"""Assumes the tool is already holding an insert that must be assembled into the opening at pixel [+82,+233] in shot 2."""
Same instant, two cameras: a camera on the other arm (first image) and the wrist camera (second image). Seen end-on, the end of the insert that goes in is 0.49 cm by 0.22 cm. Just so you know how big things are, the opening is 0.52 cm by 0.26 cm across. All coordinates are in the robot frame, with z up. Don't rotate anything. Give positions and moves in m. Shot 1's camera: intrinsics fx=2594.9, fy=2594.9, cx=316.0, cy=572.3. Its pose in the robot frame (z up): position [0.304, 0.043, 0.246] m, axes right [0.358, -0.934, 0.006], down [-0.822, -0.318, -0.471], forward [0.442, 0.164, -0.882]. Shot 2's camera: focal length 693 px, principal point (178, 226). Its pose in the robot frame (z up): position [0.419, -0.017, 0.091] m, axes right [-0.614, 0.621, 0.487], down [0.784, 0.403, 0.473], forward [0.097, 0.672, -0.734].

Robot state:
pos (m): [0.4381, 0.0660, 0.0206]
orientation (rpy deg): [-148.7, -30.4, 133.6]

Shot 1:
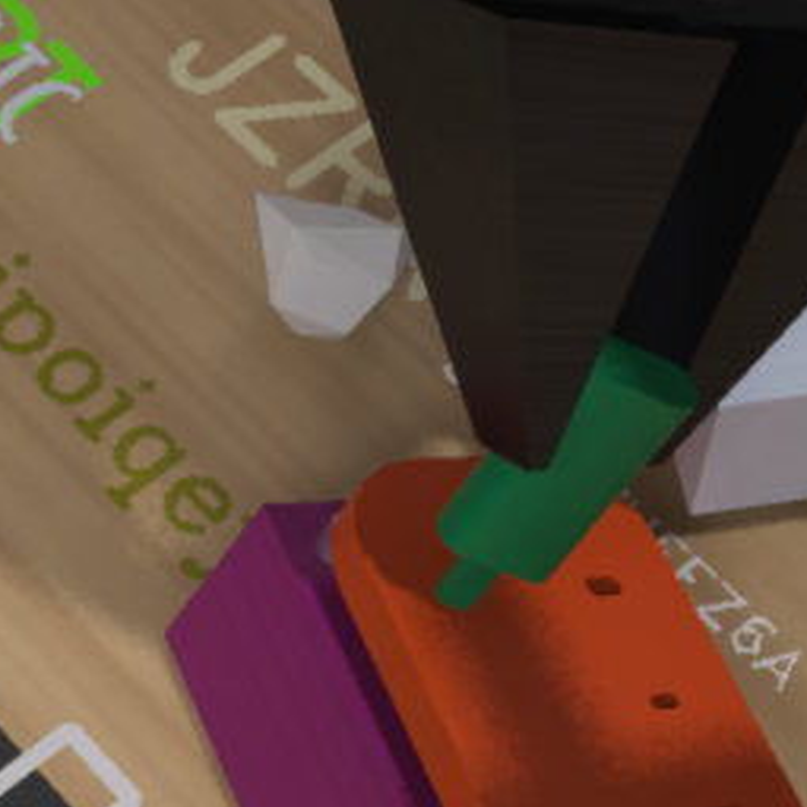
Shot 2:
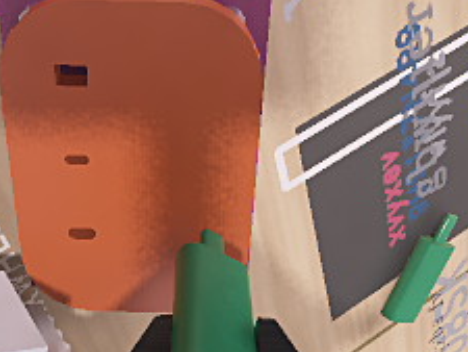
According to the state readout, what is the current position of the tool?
[0.4381, 0.0660, 0.0206]
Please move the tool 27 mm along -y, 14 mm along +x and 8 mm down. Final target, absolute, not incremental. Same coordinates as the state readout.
[0.4521, 0.0390, 0.0126]
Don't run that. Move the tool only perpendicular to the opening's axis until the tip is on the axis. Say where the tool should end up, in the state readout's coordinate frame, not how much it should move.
[0.4536, 0.0516, 0.0082]
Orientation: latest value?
[-148.7, -30.4, 133.6]
